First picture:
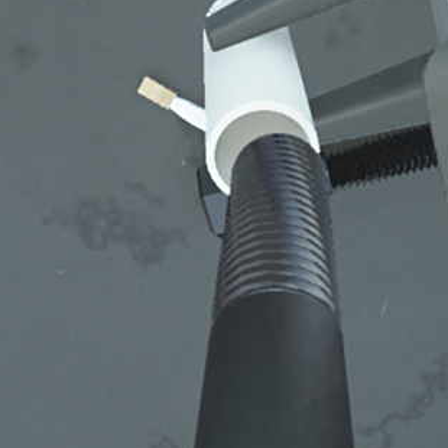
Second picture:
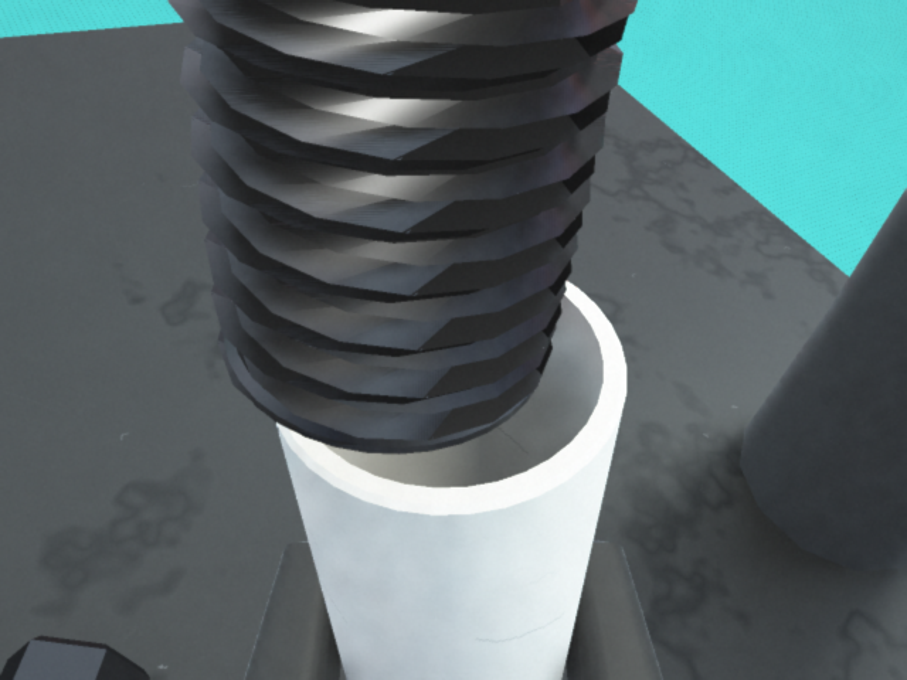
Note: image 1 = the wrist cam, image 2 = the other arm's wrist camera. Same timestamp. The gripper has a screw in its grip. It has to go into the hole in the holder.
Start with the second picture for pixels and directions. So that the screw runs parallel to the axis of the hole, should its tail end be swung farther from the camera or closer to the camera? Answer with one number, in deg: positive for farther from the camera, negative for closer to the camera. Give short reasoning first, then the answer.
If it were straight, the screw would be seen about 45° from end-on
It's seen about 48° from end-on
Its tail end leans 48 - 45 = 3° farther from the camera, so its tip points closer to the camera
=> -3
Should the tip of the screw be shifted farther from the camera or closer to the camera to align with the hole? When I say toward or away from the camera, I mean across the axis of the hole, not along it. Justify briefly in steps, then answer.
The second picture: tip at [388, 335], hole at [447, 356]
The first picture: tip at [278, 176], hole at [263, 156]
Let g be the gap along the axis, d the offset away from the second picture's camera, and s the offset to the right in the second picture
s ≈ -3.6 mm
In the second picture it looks 1.3 mm out along the axis: 0.68 g + 0.73 d + 0.04 s = 1.3
In the first picture it looks 2.6 mm across the axis (right is positive): -0.97 d - 0.26 s = 2.6
Solving: g = 4.0 mm, d = -1.7 mm
=> Farther
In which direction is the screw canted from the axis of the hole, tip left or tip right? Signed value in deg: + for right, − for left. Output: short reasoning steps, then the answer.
Tip at [388, 335]
10 mm back along its center line: [396, 194]
If it were straight, that would be at [375, 200]
The difference has a component of 21.5 px right
At about 19.31 px/mm, that's 21.5 / 19.31 = 1.1 mm
Its tail end leans asin(1.1 / 10) = 6° that way, so its tip points left
=> -6
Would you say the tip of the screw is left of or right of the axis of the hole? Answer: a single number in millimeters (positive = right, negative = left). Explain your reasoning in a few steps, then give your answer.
Tip at [388, 335], hole at [447, 356]
Gap along the axis ≈ 4.0 mm
Pushed straight in, it lands at [393, 379]
Its miss has a component of 55.7 px left
Scale that way ≈ 15.36 px/mm
Offset = 55.7 / 15.36 = 3.6 mm
=> -3.6
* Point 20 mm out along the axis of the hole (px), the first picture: [270, 205]
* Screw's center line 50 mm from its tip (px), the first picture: [276, 307]
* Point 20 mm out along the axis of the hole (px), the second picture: [440, 71]
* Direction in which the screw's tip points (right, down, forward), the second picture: [-0.10, 0.73, 0.67]
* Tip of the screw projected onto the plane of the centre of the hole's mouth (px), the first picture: [277, 167]
